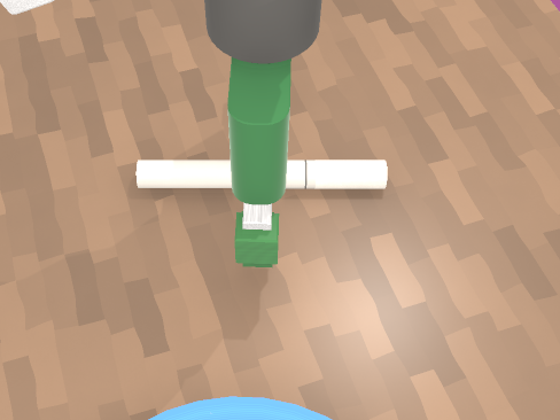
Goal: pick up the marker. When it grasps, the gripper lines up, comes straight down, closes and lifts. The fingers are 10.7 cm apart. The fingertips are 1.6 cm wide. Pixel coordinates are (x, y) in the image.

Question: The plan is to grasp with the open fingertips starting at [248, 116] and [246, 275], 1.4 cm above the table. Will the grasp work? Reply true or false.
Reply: false
